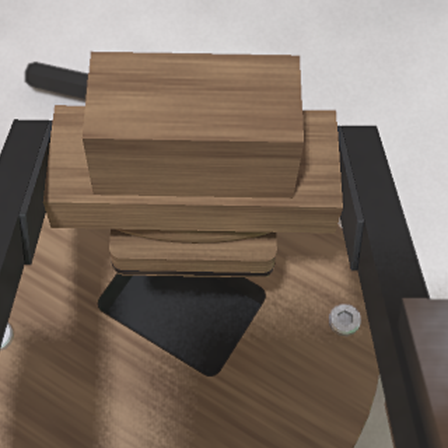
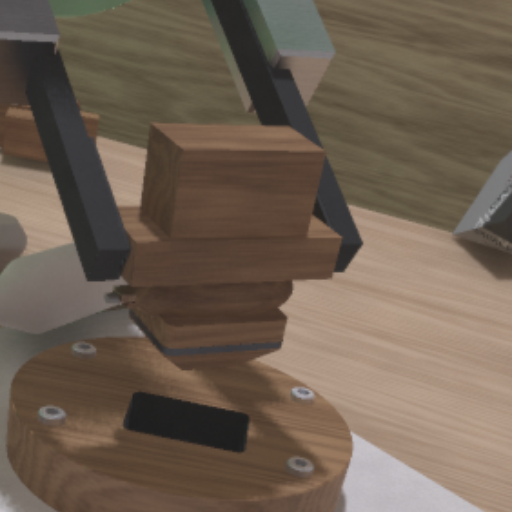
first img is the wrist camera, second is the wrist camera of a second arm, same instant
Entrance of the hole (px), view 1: (181, 299)
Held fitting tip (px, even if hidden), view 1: (194, 237)
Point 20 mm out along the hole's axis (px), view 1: (176, 264)
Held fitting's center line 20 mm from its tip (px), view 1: (194, 189)
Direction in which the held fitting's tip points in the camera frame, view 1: [0.00, 0.50, 0.87]
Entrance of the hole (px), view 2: (187, 421)
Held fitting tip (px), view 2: (200, 357)
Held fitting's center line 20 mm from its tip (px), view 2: (214, 275)
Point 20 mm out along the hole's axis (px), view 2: (202, 346)
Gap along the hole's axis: 19.9 mm
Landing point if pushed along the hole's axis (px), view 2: (185, 432)
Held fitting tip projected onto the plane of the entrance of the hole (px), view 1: (197, 274)
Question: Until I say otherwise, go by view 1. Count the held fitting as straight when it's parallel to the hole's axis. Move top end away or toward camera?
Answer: toward
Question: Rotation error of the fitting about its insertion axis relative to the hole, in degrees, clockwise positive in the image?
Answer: -31
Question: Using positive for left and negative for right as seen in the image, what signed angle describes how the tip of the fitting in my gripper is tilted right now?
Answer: 3°
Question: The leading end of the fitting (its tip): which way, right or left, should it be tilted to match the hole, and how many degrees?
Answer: Right, 3°
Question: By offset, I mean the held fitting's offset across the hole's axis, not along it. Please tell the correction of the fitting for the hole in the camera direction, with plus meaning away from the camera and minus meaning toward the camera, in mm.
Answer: -5.3 mm
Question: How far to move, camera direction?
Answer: 5.3 mm toward the camera.
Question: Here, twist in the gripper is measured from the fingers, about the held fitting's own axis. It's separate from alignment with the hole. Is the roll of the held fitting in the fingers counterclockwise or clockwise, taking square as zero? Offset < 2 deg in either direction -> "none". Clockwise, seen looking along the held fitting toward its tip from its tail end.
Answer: none
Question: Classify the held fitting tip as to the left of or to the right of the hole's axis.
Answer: Right
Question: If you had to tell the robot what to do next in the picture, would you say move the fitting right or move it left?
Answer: I'd say move it left.
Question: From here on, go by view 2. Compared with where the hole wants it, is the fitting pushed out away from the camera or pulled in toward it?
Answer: Pulled in
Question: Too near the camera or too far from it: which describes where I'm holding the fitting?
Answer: Too near the camera.
